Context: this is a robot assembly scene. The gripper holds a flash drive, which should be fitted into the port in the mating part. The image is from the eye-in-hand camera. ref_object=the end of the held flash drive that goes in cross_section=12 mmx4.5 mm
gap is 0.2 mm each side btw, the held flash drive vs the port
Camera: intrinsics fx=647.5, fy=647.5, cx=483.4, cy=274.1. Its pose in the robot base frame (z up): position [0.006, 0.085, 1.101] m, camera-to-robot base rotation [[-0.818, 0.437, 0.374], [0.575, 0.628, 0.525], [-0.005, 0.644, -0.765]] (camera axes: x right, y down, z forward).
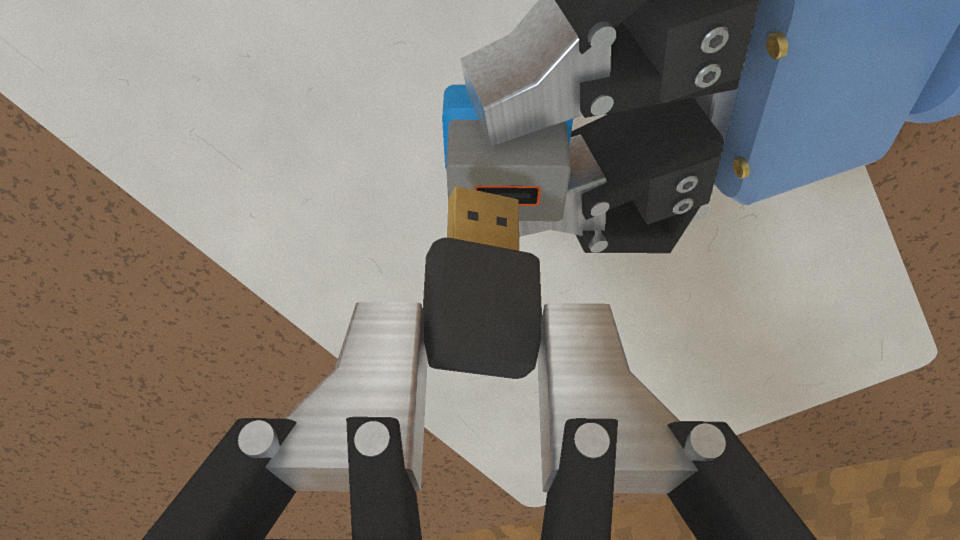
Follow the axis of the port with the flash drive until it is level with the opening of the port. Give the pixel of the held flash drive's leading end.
(484, 158)
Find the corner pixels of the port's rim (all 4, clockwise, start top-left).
(476, 187), (538, 187), (536, 204), (476, 203)
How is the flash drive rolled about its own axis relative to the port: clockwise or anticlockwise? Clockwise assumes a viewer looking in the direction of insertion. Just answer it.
clockwise
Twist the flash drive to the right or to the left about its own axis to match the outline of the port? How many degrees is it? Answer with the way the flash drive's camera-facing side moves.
left, 19°
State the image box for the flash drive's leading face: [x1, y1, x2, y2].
[447, 185, 519, 212]
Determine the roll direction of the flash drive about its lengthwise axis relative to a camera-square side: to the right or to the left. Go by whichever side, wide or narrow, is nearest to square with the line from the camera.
right
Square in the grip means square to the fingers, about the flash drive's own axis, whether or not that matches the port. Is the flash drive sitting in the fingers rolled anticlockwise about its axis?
no
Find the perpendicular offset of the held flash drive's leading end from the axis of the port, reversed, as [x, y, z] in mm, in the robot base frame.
[2.0, 10.9, -2.6]
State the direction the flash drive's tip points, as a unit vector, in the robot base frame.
[-0.20, -0.29, -0.93]
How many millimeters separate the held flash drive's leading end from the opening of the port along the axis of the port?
10.2 mm
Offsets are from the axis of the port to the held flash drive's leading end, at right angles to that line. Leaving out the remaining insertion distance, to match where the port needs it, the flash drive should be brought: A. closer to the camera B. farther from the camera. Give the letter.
B
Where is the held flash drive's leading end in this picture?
(483, 199)
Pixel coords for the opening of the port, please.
(507, 195)
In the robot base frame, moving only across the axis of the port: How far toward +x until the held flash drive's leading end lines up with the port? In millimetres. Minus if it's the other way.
2.0
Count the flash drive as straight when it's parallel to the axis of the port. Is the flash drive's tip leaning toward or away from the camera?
It's leaning toward the camera.
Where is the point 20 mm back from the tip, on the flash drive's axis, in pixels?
(482, 298)
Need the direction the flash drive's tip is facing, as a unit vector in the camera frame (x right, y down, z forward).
[0.01, -0.87, 0.49]
